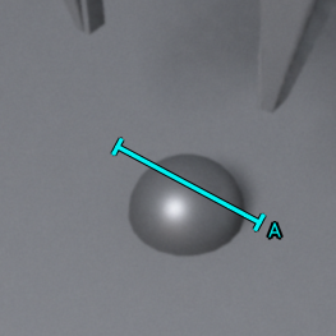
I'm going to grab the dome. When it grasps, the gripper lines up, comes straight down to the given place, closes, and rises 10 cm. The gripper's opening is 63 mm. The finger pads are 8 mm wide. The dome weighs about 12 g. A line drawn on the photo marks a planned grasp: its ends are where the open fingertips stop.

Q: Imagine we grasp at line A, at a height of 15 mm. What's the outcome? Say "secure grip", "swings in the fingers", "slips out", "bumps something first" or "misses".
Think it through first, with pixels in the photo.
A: Open fingertips: (117, 146) and (259, 222)
Way in: clear.
The fingers overlap it by 6 mm from their tips.
They meet a corner or a slope.
That's too steep for friction to hold.
Answer: slips out
